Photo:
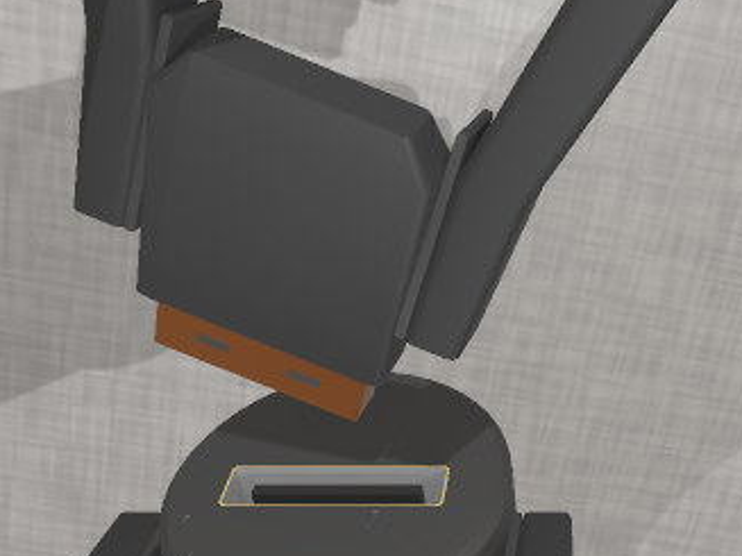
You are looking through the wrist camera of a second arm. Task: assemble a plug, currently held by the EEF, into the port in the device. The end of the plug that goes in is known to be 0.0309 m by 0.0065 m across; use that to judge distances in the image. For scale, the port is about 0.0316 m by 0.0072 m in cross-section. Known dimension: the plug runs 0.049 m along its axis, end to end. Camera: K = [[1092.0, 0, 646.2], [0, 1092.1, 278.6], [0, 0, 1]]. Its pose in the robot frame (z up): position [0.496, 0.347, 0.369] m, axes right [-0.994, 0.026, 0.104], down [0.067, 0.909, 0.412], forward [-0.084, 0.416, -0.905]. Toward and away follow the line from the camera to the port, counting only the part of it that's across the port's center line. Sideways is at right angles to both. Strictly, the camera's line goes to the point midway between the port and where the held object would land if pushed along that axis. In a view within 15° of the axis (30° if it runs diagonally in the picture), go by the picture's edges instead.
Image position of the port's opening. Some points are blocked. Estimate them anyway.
(336, 485)
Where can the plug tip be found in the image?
(265, 369)
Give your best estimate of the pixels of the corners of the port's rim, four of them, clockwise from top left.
(235, 467), (447, 467), (440, 504), (220, 504)
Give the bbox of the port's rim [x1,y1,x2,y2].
[220, 467, 447, 504]
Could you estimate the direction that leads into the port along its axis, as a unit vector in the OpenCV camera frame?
[0.00, 0.81, 0.59]
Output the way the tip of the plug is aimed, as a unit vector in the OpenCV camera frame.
[-0.32, 0.75, 0.58]
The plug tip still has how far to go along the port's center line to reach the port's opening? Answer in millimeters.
14.3 mm
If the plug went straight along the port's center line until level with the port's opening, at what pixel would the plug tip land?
(284, 439)
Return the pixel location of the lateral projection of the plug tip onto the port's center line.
(318, 414)
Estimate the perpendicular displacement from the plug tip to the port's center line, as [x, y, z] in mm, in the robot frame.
[-9.0, 2.2, 10.3]
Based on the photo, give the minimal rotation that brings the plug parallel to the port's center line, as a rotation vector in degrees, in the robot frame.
[4, 4, 18]
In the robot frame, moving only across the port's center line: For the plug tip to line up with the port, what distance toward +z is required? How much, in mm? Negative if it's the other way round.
10.3
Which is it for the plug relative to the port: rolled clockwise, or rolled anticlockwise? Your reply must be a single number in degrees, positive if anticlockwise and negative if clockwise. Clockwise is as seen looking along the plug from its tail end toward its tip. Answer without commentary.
-12
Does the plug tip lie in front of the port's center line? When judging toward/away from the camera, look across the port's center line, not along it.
no
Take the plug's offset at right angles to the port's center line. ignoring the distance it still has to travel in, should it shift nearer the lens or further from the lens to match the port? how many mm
nearer the lens, 12.7 mm
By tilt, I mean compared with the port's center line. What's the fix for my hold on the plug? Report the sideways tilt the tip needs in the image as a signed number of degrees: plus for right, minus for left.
16°
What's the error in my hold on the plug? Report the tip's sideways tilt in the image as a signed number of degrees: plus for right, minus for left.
-16°
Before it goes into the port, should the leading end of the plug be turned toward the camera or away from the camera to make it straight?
toward
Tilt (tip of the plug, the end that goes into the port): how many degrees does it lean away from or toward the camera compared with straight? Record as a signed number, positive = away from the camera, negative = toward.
9°
